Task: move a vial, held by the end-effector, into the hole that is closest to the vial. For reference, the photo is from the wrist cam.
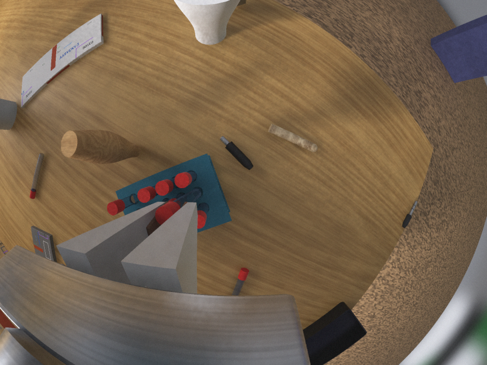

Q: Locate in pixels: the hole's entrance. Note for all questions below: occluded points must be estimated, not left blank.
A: [197, 192]
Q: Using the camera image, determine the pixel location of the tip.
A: [196, 193]
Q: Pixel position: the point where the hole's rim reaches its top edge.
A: [197, 187]
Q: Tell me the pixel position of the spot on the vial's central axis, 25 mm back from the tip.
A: [189, 198]
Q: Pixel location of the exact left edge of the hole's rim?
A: [192, 192]
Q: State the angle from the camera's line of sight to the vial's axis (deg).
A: 16°
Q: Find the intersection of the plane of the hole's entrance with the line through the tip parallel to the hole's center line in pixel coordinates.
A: [197, 192]
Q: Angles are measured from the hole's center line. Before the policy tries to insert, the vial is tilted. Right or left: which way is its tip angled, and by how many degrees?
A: Right, 6 degrees
